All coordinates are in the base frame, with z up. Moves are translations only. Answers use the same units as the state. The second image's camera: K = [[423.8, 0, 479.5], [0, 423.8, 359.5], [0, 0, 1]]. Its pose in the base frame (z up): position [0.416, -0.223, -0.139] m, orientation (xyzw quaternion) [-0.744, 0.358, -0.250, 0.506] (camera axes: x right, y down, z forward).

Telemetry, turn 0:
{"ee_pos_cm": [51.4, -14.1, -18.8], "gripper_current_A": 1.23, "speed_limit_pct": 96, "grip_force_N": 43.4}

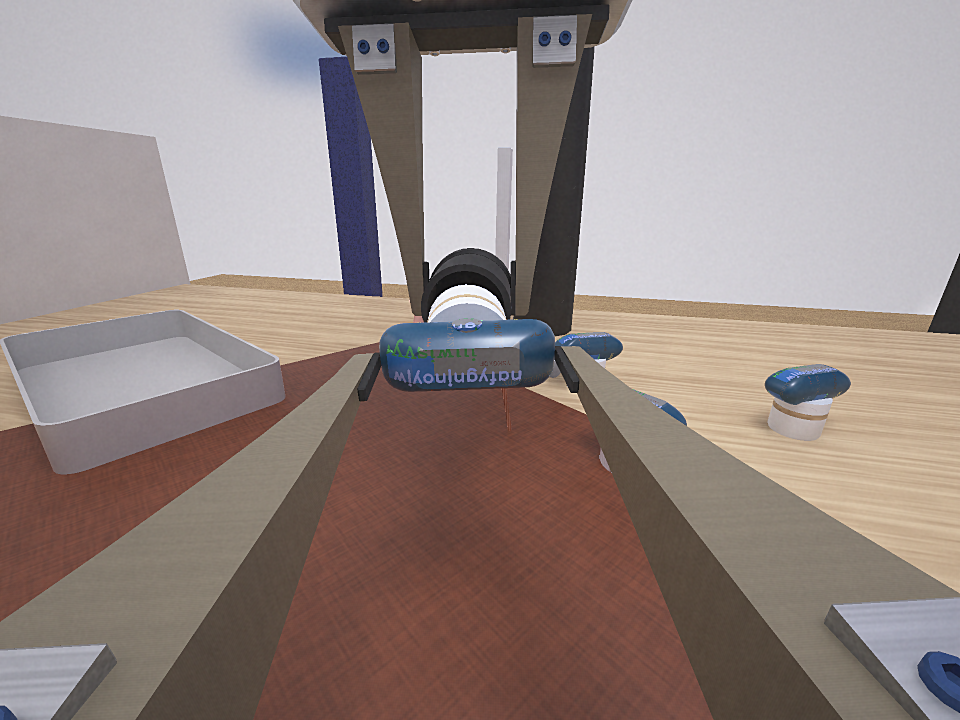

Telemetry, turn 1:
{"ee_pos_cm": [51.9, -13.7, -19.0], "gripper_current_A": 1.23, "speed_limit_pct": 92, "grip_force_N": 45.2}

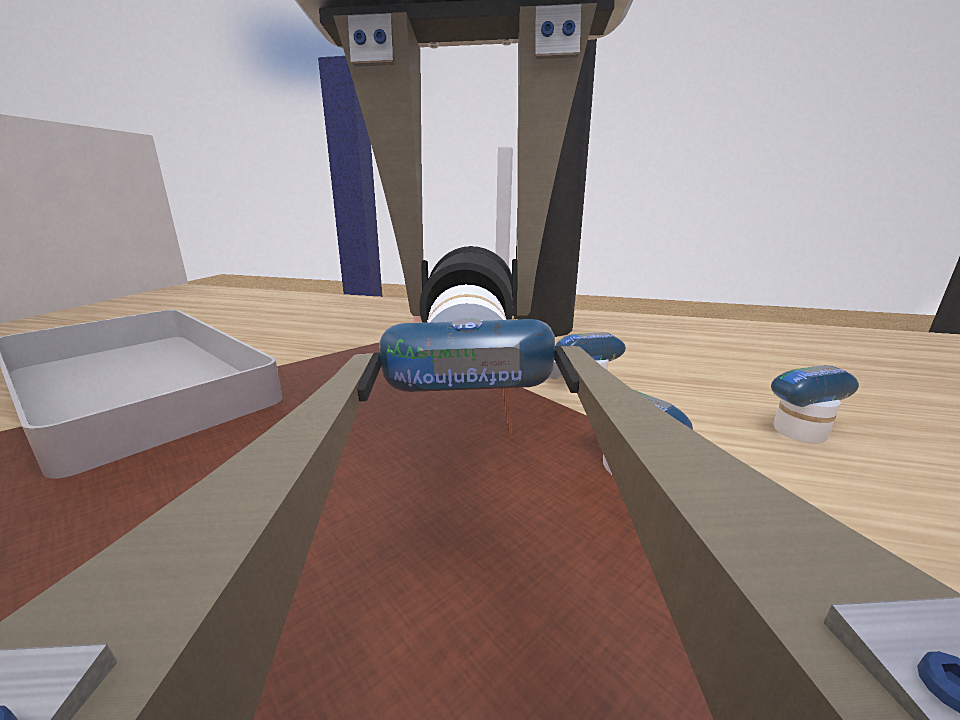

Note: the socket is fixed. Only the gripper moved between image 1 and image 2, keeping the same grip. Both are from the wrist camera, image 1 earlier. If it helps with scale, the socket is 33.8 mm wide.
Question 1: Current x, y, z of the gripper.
[51.9, -13.7, -19.0]
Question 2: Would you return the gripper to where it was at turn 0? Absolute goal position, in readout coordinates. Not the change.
[51.4, -14.1, -18.8]
